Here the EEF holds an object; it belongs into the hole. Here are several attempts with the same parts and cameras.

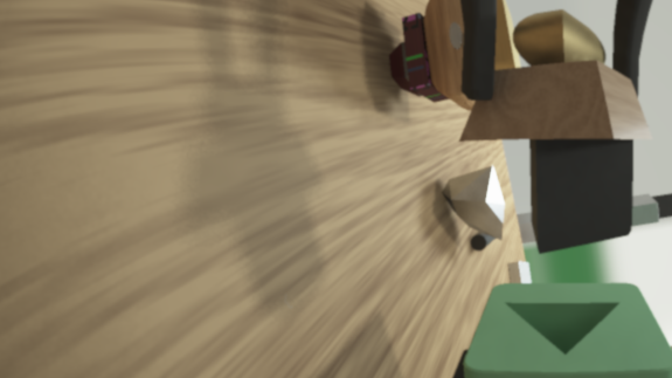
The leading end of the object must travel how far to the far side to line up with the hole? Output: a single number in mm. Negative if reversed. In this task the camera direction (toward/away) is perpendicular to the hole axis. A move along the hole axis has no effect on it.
+6

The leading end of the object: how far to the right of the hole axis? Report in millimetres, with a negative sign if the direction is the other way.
+1
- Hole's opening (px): [563, 317]

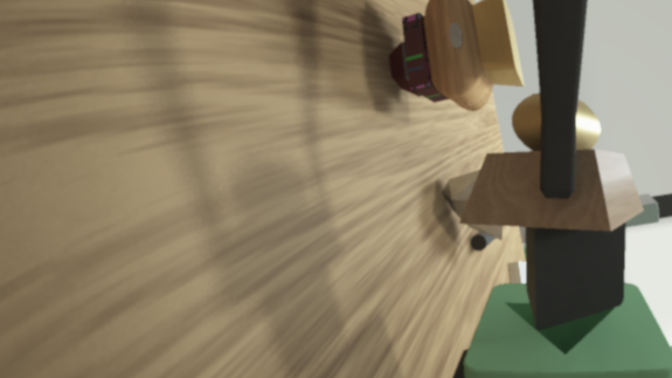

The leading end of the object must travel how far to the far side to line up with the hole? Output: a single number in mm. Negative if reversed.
+7

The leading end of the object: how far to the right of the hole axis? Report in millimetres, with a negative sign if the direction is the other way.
0
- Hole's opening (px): [563, 317]

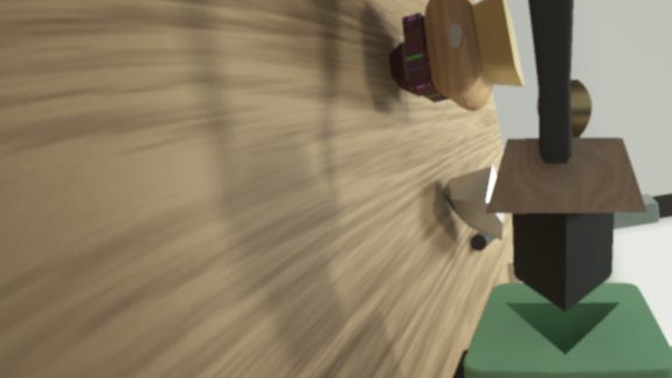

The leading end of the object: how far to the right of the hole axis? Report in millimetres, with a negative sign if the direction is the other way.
0
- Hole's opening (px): [563, 317]

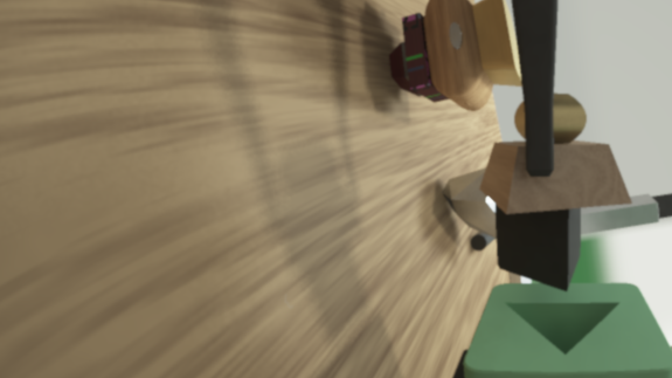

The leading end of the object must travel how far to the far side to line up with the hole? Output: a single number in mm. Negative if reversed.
-19

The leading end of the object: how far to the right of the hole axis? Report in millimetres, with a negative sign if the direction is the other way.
-5
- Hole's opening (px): [563, 317]

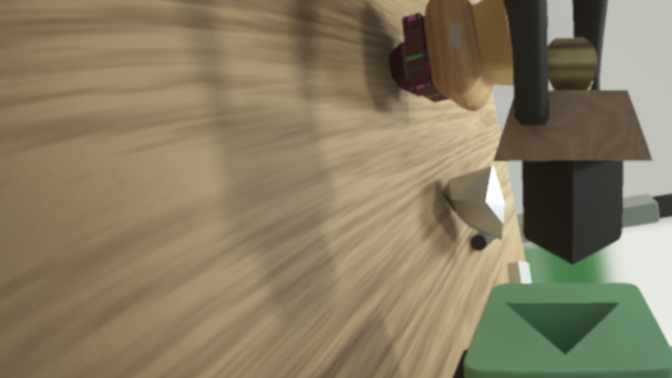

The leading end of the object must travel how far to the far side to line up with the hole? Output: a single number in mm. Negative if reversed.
-3

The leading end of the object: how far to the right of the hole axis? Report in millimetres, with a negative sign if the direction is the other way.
+2
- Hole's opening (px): [563, 317]

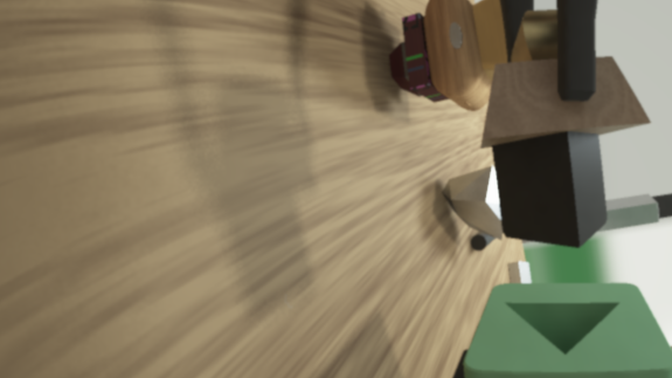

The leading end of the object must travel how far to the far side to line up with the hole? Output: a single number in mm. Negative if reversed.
+7

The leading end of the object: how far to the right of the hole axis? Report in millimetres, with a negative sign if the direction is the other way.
0
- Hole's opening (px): [563, 317]

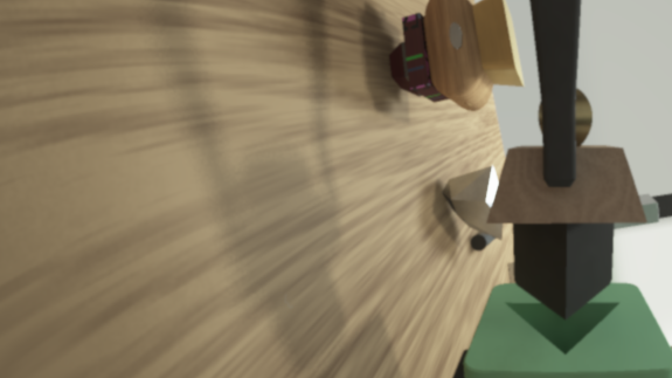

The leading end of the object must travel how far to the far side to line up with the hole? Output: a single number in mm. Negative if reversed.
0

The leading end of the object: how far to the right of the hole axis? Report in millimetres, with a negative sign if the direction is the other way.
0
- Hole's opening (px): [563, 317]

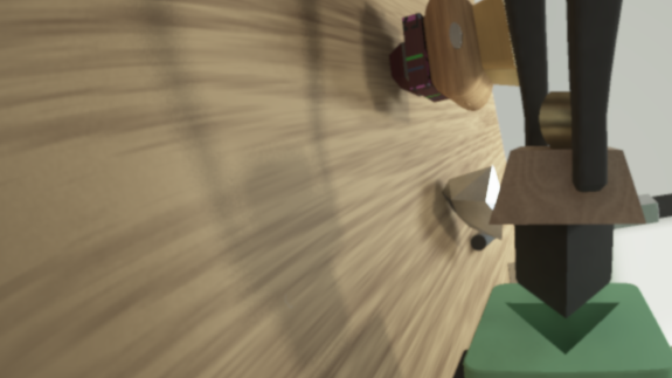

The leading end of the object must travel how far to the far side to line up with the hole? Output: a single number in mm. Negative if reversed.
-2

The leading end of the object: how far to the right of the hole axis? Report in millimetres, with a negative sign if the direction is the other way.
0
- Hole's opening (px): [563, 317]
